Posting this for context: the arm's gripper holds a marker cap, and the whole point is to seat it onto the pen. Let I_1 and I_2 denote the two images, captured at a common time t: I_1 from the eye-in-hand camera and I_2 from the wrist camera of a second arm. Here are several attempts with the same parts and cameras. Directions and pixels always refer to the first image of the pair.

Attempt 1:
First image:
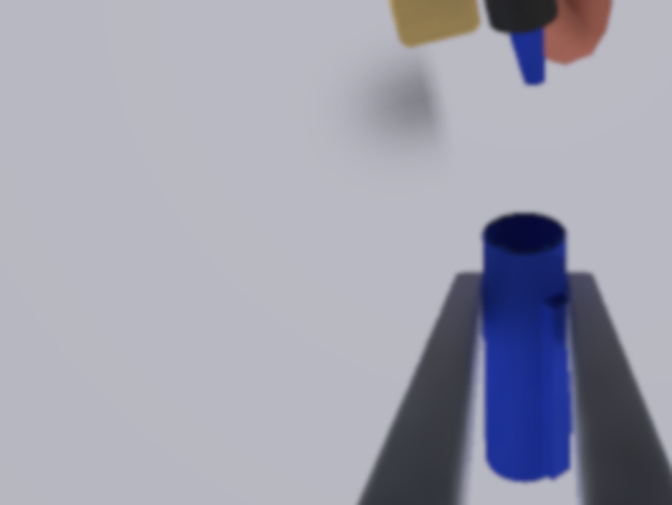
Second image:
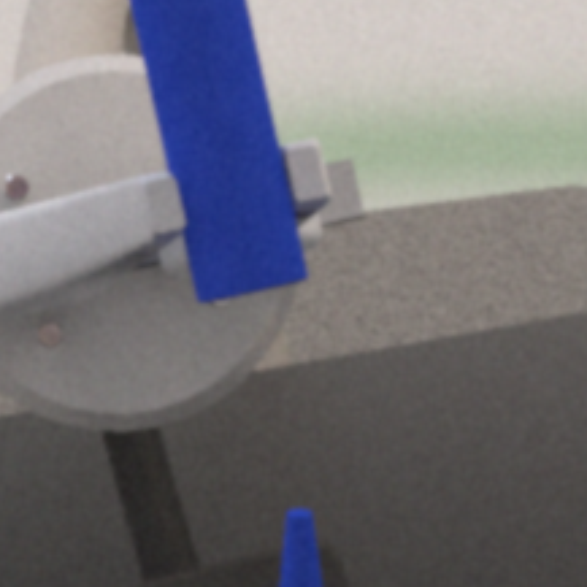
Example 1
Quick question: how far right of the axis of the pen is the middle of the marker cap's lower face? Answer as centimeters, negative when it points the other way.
-0.54
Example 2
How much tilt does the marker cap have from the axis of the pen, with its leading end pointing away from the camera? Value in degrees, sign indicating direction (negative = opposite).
10.0
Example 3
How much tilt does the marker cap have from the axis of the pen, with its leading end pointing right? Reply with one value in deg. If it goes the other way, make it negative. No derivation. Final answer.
9.8

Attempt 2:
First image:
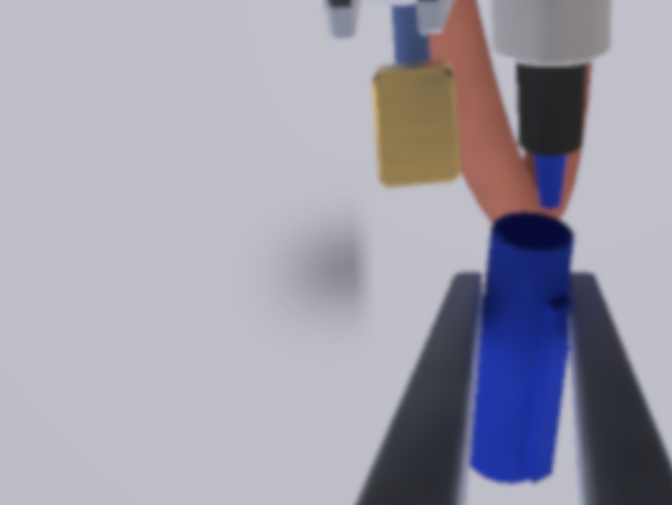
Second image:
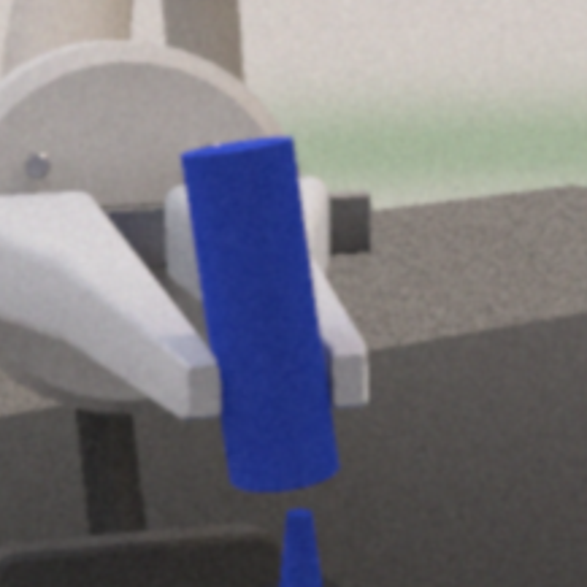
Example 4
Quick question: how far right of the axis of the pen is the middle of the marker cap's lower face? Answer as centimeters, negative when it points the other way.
-0.25
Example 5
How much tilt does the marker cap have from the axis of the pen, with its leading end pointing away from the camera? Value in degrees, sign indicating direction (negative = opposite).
1.6
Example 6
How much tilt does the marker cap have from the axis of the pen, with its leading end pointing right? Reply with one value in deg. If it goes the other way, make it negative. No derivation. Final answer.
6.3

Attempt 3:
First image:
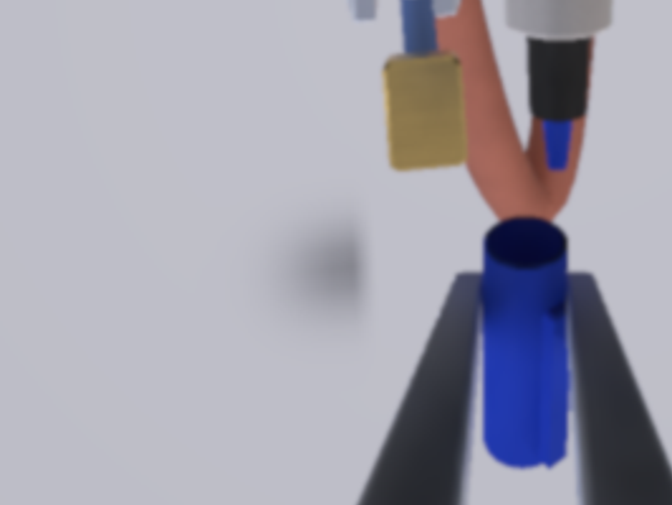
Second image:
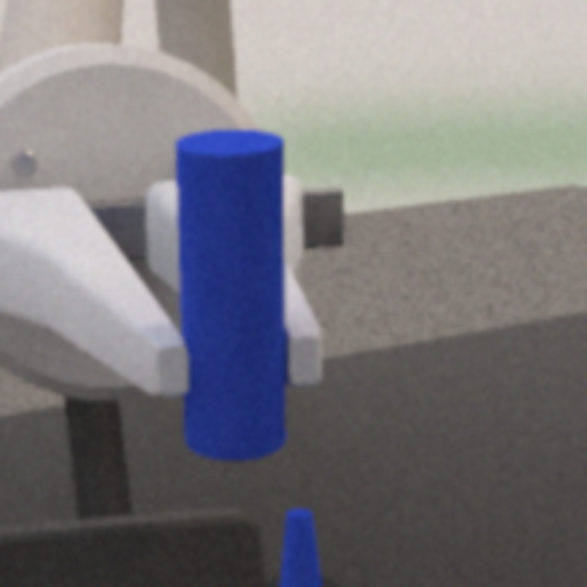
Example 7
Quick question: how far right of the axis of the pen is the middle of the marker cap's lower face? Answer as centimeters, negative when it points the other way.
-0.49
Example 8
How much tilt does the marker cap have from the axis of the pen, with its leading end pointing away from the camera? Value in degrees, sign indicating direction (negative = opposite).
-8.7
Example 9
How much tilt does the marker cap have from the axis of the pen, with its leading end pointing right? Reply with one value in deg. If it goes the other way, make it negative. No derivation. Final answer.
1.2

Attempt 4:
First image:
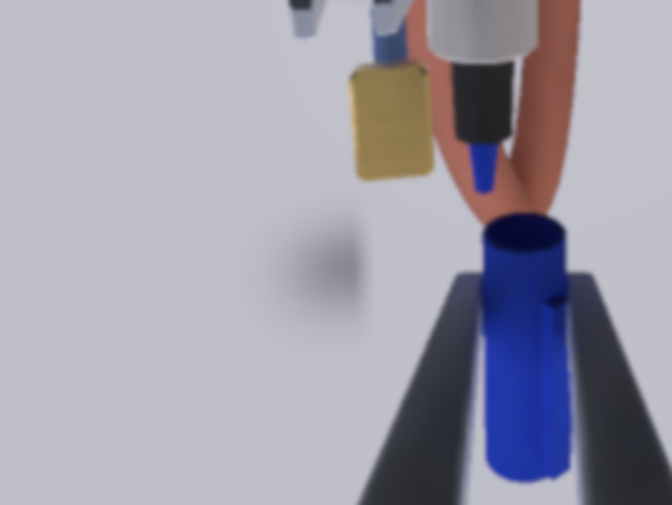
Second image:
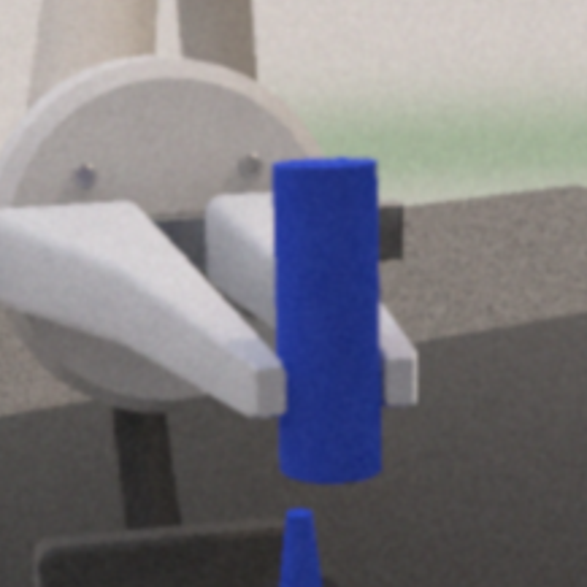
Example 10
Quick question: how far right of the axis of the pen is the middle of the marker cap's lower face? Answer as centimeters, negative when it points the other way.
0.62
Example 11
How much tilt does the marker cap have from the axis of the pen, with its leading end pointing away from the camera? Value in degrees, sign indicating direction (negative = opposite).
0.3
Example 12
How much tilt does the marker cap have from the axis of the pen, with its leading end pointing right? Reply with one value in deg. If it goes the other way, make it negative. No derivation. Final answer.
-0.1

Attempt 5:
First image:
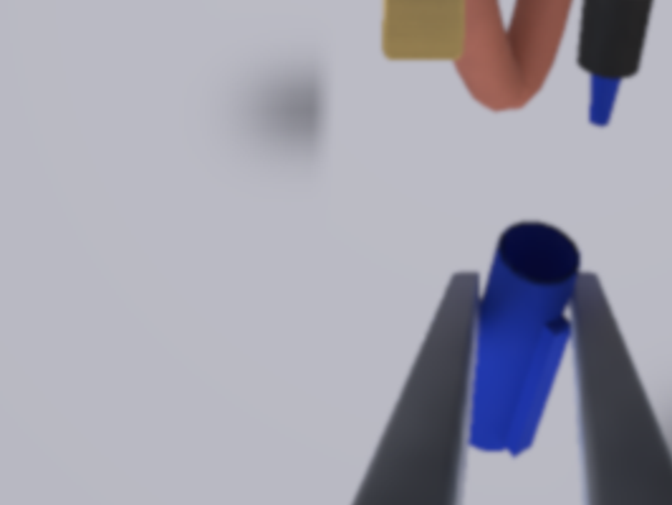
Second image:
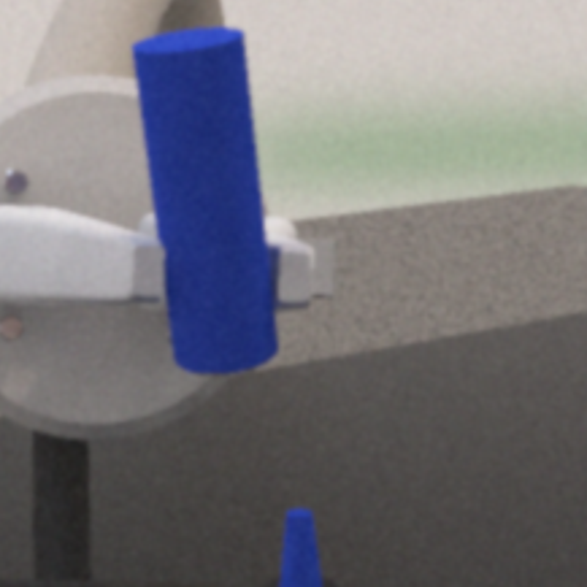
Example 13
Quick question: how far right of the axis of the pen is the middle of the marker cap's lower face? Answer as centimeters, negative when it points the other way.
-0.60
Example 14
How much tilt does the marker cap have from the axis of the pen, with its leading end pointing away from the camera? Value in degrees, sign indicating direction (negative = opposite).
-7.4
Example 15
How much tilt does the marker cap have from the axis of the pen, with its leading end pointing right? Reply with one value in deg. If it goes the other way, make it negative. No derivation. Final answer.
7.2

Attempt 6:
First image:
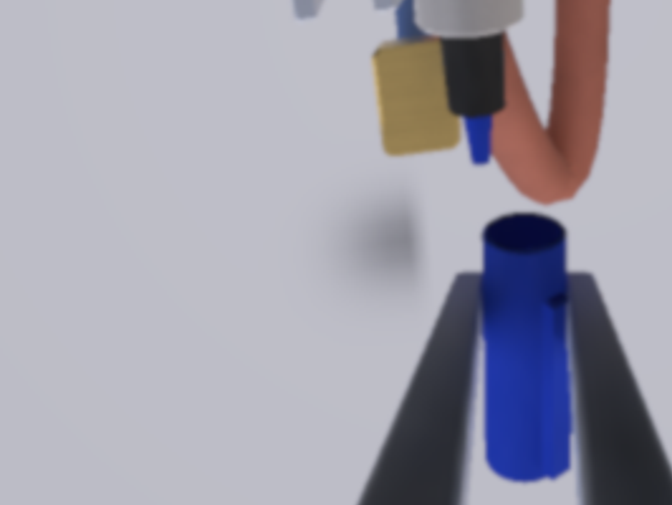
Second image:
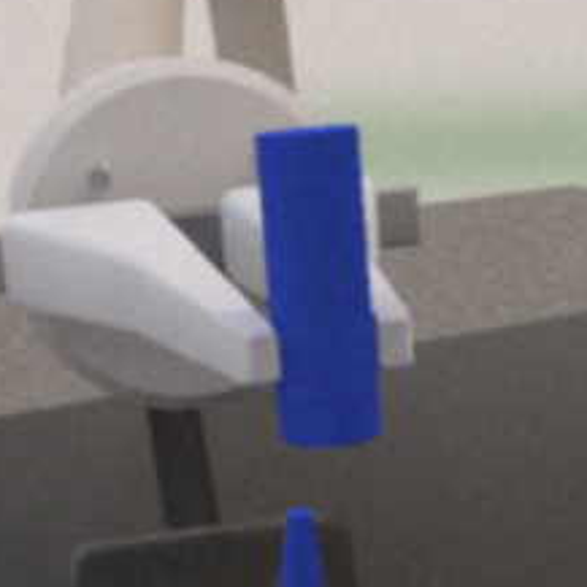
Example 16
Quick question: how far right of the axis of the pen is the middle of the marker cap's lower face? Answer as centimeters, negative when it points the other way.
0.60
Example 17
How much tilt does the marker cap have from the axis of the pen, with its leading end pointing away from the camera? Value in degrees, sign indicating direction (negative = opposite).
1.5
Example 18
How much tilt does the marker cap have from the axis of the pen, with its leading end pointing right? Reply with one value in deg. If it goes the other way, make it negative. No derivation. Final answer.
3.1
